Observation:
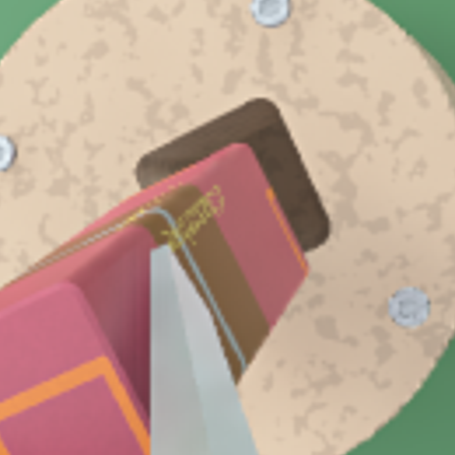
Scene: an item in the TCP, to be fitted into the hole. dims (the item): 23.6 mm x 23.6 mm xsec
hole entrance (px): (231, 199)
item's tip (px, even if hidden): (213, 238)
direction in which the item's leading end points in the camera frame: [0.32, -0.30, 0.90]
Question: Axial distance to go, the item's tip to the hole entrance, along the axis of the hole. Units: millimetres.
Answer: Unclear from nearly end-on: roughly 0 to 21 mm. A look from the side would settle it.
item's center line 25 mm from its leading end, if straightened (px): (173, 245)
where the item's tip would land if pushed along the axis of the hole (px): (233, 234)
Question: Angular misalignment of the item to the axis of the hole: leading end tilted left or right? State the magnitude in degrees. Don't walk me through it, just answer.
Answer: 1° left
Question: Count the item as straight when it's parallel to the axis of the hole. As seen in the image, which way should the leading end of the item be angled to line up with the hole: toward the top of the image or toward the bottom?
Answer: bottom
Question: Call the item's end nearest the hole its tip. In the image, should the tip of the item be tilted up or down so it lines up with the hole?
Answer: down
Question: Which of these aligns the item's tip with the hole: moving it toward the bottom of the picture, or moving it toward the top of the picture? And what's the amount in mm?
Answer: 5.8 mm up
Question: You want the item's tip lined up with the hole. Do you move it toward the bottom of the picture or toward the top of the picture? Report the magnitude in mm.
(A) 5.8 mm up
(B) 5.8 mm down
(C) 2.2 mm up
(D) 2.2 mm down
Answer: A
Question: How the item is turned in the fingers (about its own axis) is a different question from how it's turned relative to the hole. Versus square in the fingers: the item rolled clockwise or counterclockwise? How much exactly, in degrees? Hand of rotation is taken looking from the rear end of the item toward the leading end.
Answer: 1° counterclockwise
